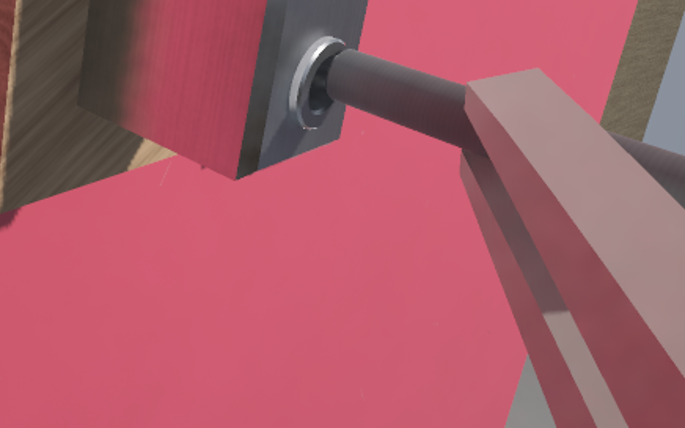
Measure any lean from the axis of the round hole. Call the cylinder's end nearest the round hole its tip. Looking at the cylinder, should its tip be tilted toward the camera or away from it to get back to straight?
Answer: toward

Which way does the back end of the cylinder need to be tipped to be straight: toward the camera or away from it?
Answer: The back end needs to be tipped away from the camera.

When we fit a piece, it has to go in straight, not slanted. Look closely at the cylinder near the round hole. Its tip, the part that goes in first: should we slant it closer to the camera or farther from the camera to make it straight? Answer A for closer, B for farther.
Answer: A

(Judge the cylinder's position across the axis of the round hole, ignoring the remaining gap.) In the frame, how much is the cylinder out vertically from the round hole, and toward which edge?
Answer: 2.3 mm, toward the top edge

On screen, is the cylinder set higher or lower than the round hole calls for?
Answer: higher

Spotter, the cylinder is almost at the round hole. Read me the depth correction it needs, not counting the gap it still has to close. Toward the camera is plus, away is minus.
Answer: +1.9 mm

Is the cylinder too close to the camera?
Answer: No.

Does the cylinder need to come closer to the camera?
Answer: Yes.
